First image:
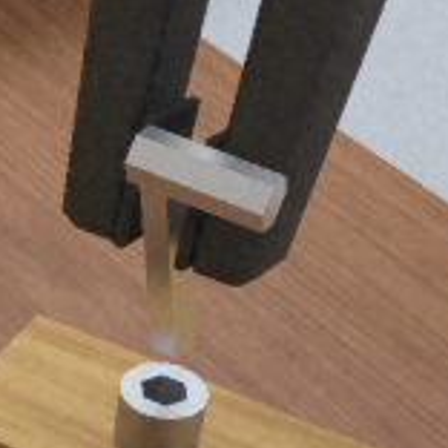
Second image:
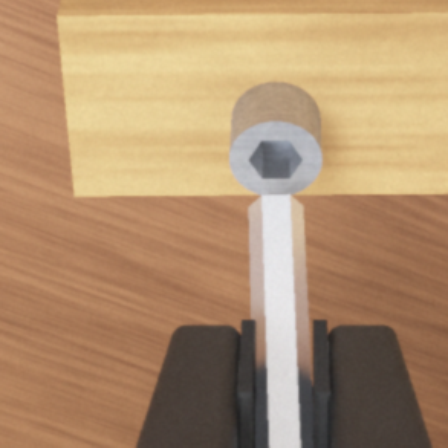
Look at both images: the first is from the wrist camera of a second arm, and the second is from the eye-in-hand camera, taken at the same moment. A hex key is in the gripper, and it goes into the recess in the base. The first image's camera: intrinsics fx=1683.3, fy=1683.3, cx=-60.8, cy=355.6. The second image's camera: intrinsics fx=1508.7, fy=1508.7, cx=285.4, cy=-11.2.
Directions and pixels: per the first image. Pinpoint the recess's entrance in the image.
x=164, y=390
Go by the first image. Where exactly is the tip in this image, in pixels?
x=173, y=337
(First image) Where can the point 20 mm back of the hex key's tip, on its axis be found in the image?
x=168, y=241
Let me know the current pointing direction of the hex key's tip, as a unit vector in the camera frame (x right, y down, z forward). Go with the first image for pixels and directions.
[0.14, 0.50, 0.85]
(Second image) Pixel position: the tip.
x=275, y=203
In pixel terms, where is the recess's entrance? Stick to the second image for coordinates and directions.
x=275, y=159
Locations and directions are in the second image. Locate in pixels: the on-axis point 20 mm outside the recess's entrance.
x=274, y=276
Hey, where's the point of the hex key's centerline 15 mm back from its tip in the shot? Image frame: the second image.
x=280, y=333
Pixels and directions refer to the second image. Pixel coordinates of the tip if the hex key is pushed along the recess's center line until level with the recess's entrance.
x=276, y=159
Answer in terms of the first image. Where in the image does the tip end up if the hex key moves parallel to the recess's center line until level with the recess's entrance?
x=164, y=390
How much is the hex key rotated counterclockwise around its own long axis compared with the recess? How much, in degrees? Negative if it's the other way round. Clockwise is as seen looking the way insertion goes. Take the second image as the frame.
0
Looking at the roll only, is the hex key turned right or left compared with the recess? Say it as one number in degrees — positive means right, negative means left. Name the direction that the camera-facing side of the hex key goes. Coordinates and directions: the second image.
0
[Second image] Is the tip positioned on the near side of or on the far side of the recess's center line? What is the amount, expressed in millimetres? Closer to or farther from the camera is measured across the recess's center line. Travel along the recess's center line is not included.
0 mm
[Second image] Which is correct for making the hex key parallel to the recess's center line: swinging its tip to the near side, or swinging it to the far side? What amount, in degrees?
24° to the far side
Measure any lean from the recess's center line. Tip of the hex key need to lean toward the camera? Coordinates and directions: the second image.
No
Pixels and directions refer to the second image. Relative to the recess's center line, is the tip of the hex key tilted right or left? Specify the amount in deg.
2° left
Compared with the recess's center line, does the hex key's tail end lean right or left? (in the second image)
Right
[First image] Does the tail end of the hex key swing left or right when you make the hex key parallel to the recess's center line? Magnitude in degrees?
6° right
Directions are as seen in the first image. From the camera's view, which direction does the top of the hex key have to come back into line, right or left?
Right
